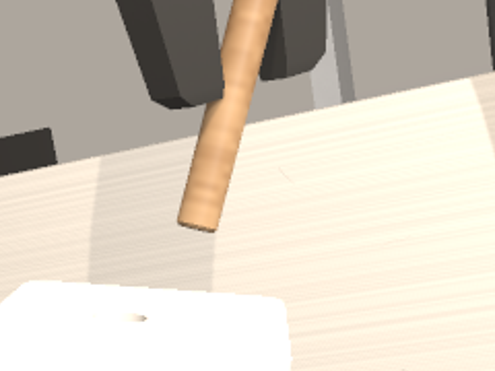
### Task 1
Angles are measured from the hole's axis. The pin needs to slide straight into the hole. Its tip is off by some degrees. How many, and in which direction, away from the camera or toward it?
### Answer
9.3 degrees, toward the camera.
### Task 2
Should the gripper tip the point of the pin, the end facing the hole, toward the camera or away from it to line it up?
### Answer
Away from it
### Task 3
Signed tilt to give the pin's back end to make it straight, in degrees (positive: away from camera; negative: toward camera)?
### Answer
-9.3°
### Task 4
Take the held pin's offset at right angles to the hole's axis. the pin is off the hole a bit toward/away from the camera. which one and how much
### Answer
away, 33 mm
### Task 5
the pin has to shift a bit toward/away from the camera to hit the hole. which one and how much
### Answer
toward, 33 mm
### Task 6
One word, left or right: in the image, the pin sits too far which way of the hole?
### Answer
right
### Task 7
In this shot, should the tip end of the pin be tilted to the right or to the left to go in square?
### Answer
It should be tilted to the right.
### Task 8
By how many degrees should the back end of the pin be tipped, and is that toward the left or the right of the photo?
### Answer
9.9°, toward the left.
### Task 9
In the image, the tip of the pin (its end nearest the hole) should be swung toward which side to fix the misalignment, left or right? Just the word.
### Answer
right
